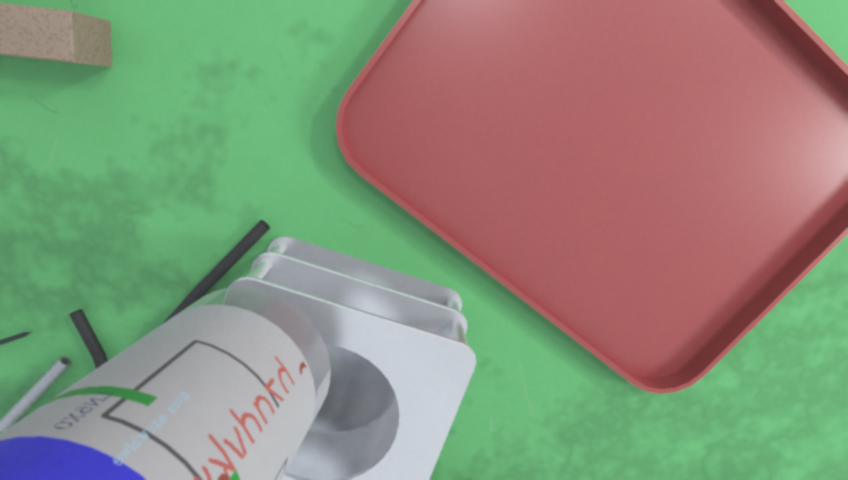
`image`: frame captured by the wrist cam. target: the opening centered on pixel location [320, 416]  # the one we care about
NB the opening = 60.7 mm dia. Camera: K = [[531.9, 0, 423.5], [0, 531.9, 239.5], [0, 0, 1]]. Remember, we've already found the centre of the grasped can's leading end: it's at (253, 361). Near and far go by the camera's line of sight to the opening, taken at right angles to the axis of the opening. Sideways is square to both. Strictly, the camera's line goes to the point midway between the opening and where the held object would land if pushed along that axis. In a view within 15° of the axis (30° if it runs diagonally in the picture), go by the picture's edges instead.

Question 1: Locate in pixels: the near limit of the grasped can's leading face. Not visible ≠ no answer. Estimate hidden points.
(277, 298)

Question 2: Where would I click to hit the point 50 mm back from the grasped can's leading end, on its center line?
(170, 452)

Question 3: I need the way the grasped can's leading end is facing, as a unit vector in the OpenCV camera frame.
[0.12, -0.25, 0.96]

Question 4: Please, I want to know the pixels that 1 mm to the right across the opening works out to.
2.6

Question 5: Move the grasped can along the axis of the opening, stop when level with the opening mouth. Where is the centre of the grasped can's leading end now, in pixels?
(261, 347)

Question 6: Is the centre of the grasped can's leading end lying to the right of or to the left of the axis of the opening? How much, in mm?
left, 30.1 mm

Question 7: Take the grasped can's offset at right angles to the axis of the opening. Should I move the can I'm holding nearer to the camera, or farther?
I should move it farther.

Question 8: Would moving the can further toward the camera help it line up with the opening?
No

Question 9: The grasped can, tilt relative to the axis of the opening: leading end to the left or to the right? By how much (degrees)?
right, 8 degrees

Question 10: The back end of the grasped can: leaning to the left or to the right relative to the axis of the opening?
left
